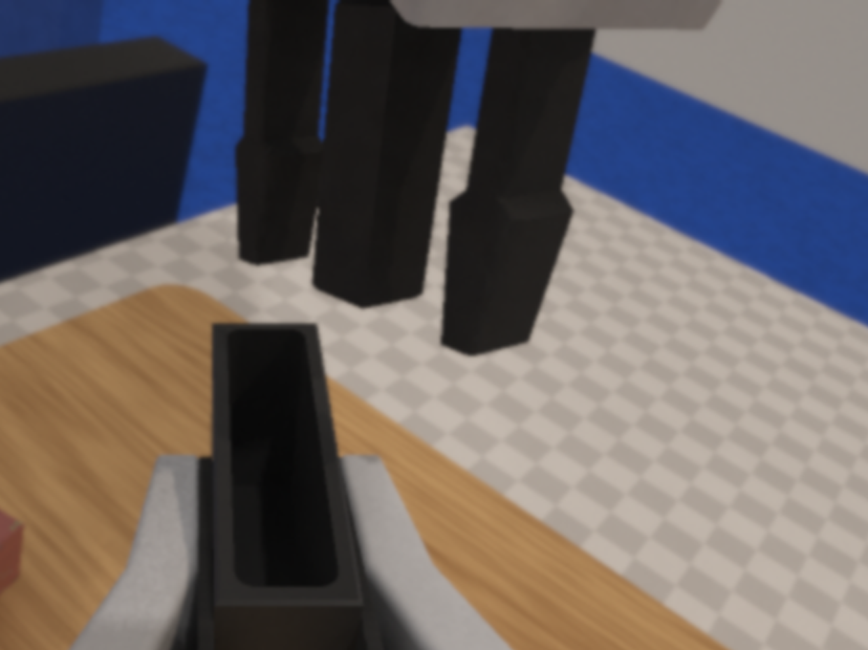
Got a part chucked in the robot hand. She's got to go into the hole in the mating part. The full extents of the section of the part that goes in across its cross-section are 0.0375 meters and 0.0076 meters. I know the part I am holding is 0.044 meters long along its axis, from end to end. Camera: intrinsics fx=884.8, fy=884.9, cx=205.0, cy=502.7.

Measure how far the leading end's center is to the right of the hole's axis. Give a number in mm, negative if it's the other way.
7.3

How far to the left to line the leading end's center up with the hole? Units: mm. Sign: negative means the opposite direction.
7.3

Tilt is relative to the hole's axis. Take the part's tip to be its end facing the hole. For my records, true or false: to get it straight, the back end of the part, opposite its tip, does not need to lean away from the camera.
True

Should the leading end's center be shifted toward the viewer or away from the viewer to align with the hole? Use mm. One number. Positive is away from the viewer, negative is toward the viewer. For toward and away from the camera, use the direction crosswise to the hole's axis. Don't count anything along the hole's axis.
-8.7

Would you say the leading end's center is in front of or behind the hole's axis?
behind

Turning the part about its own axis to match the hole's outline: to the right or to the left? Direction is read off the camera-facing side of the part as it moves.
left

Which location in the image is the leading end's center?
[366, 294]

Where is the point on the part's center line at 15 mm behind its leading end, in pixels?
[385, 127]

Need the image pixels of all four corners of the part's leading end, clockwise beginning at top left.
[235, 258], [291, 249], [532, 341], [470, 357]

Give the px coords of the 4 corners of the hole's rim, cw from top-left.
[226, 328], [304, 328], [341, 587], [234, 587]

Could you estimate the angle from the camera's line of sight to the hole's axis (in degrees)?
50

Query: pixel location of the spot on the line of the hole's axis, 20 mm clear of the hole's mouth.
[288, 255]

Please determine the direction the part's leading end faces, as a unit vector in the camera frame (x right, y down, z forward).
[-0.02, 0.86, 0.51]

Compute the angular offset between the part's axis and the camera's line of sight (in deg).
73

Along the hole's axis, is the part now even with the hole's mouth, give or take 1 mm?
no

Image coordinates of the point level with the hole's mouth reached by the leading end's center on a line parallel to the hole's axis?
[351, 392]
